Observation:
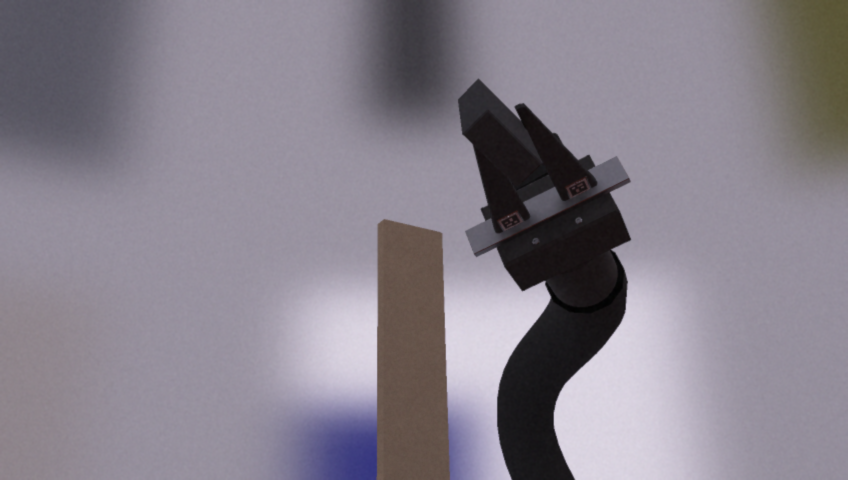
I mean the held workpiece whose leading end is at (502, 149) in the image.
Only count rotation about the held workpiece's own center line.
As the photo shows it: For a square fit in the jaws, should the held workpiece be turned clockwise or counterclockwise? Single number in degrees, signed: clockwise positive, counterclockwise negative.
18
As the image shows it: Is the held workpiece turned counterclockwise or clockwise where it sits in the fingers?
Counterclockwise
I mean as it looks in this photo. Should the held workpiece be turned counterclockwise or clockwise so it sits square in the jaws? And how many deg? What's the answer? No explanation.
Clockwise, 18°
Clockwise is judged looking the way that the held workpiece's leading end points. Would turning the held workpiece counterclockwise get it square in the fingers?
Yes
